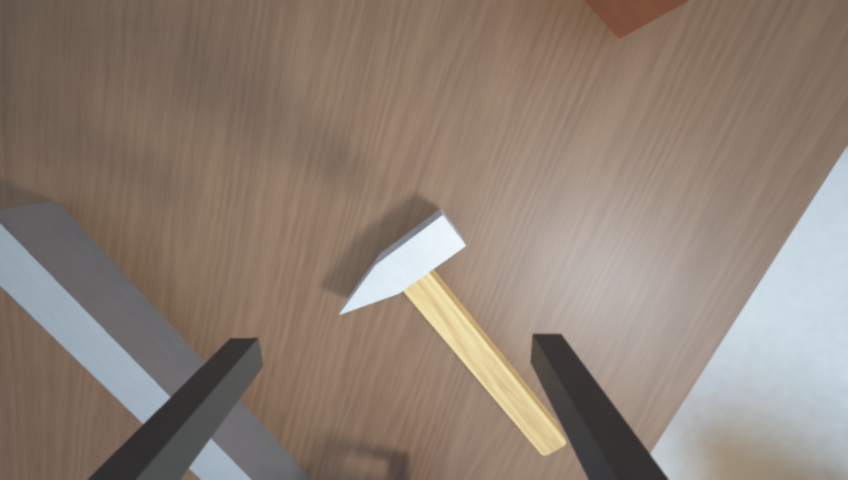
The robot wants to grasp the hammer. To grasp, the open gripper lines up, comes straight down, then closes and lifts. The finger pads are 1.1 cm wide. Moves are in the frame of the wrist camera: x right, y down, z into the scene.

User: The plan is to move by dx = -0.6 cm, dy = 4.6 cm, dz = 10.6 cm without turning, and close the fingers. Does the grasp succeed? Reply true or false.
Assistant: false

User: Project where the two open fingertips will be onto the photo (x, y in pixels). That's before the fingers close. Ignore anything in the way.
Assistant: (331, 366) and (468, 364)
